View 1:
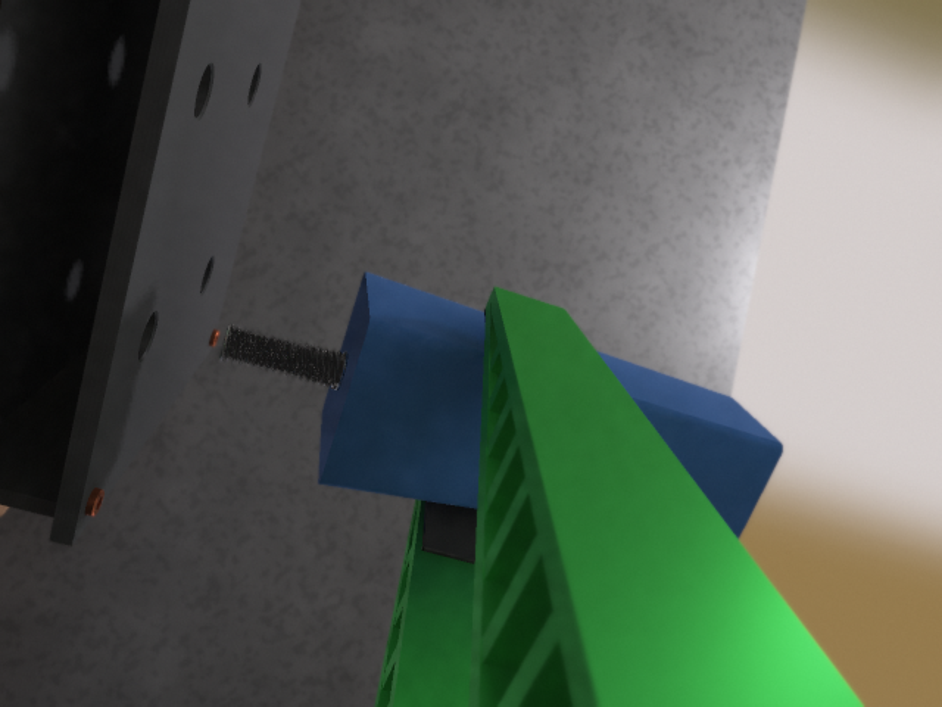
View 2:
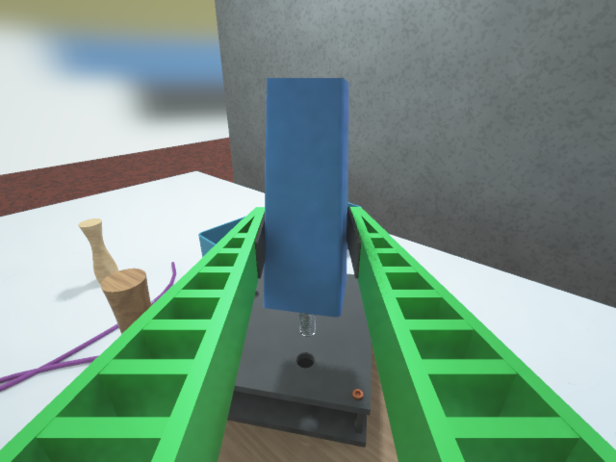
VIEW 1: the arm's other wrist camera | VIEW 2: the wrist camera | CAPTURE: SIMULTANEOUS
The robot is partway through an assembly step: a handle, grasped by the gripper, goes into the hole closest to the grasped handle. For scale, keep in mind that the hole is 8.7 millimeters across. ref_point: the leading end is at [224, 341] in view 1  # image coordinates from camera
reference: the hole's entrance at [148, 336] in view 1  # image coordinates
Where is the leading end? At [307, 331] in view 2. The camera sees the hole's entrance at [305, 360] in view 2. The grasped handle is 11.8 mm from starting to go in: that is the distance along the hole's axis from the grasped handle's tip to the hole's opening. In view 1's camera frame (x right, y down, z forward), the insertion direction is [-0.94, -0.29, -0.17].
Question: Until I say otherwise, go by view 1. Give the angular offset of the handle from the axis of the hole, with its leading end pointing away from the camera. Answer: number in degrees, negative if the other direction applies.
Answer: -4
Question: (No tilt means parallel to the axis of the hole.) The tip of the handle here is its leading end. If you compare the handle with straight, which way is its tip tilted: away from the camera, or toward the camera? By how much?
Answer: Toward the camera, 4 degrees
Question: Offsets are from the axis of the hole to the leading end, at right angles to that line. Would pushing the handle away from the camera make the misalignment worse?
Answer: Yes
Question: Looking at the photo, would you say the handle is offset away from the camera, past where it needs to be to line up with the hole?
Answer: Yes
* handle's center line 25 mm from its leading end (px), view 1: [354, 374]
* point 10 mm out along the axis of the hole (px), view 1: [205, 352]
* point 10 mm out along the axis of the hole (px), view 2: [305, 344]
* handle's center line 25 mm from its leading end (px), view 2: [308, 286]
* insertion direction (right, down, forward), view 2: [0.00, 0.90, 0.44]
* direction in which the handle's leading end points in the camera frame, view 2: [-0.01, 0.93, 0.37]
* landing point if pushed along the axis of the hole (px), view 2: [307, 349]
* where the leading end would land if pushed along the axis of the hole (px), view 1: [160, 322]
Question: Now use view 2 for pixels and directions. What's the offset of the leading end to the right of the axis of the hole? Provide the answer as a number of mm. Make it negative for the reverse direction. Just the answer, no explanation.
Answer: 1.0
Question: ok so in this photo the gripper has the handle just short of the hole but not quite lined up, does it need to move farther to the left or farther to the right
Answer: farther to the left
